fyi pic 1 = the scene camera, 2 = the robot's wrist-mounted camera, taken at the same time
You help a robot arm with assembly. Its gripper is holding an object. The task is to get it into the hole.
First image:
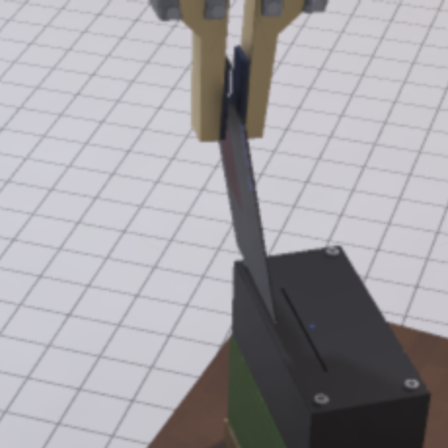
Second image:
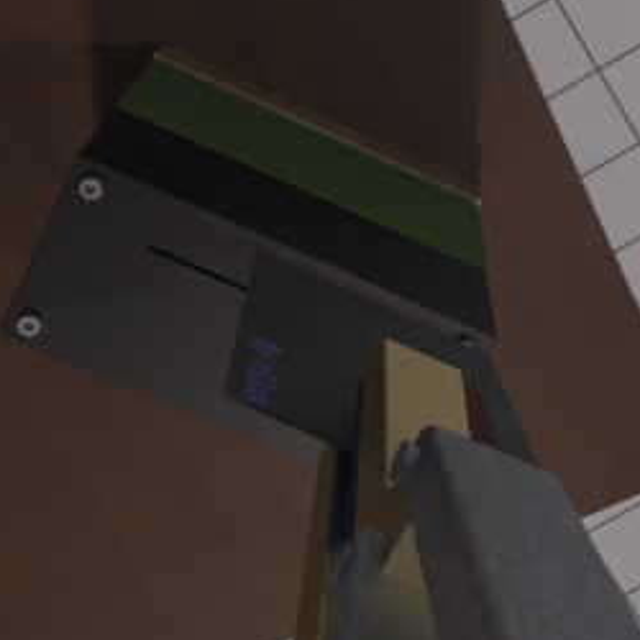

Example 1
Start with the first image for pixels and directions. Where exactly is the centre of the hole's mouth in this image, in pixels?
[303, 328]
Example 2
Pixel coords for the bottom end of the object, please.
[256, 283]
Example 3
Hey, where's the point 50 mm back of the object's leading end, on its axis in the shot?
[238, 175]
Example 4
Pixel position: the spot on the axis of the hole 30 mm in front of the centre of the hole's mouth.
[307, 262]
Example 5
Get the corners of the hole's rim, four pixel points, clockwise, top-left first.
[281, 289], [284, 289], [327, 369], [324, 370]
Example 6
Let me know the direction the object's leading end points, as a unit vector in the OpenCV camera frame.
[0.17, 0.70, 0.69]
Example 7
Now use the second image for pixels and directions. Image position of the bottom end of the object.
[373, 303]
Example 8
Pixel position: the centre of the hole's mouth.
[263, 296]
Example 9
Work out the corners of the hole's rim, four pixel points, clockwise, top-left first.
[153, 246], [373, 341], [370, 346], [150, 250]
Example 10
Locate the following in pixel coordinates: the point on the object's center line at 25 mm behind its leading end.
[379, 339]
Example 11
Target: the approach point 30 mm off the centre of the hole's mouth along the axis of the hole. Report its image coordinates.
[245, 363]
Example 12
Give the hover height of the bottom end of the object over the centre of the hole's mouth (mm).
9 mm
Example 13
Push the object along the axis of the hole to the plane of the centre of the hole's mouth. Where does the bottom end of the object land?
[374, 285]
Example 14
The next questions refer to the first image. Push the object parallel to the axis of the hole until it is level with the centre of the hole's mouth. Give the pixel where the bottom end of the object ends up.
[255, 302]
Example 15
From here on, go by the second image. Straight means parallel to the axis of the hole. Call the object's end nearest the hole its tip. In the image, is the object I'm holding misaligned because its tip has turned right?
No
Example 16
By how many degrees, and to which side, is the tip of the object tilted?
2° to the left
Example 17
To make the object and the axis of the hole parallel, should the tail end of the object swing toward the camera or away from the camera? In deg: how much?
away, 10°
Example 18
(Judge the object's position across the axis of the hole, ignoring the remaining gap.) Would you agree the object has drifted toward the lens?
Yes
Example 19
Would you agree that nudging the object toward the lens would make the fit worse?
Yes
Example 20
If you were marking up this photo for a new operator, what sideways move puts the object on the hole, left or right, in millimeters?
Left, 23 mm
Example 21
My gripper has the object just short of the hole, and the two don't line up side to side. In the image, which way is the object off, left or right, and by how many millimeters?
Right, 23 mm
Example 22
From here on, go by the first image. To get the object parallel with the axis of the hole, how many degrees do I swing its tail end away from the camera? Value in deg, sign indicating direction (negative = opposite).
4
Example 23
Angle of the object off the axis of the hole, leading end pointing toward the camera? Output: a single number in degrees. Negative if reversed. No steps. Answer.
-4
